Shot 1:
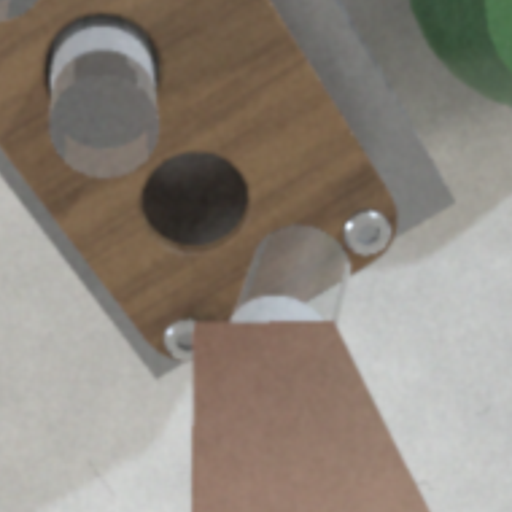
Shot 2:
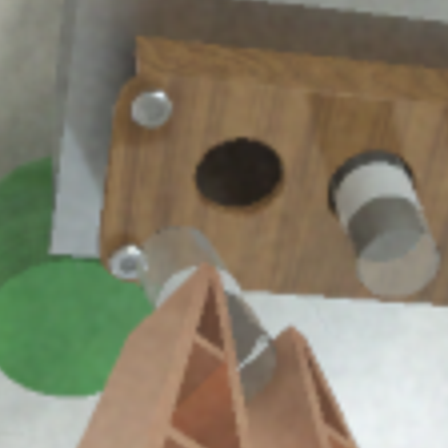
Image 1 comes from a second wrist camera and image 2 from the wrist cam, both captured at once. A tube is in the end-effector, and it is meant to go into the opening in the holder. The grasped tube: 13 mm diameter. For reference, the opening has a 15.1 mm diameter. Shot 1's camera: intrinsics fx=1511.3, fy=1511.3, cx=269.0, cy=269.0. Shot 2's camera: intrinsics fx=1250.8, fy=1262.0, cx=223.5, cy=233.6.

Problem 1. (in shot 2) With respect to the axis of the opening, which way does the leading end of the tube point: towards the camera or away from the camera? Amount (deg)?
Away, 14°
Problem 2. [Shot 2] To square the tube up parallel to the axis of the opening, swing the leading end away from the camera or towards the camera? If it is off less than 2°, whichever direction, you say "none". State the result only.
Towards
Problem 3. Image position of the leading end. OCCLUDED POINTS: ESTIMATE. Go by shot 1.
[302, 265]
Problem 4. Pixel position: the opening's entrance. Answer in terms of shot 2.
[239, 178]
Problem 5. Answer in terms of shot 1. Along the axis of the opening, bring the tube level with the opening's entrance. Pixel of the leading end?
[291, 227]
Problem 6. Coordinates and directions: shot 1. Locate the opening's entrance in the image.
[195, 204]
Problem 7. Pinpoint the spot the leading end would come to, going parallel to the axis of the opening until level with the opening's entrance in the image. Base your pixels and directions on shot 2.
[170, 219]
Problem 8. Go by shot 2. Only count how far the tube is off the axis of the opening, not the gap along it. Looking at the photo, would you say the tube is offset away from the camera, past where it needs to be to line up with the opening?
Yes
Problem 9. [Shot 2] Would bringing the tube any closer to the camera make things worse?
No
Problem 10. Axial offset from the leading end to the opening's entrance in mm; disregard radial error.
12.3 mm
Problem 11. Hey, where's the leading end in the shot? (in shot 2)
[174, 261]
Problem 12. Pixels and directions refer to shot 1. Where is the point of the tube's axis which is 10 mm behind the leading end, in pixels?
[291, 303]
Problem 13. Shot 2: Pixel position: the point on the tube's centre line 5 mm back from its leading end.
[180, 272]
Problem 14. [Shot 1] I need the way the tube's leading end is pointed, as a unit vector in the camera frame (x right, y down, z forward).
[0.17, -0.49, 0.86]
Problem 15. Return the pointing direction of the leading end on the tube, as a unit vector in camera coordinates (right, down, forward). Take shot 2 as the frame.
[-0.23, -0.33, 0.92]
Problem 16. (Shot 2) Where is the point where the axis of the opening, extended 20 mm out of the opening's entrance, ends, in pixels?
[253, 247]
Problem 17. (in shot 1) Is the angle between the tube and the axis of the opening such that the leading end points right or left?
Right
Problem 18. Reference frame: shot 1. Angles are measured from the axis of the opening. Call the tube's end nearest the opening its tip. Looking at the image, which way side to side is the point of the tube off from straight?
Right
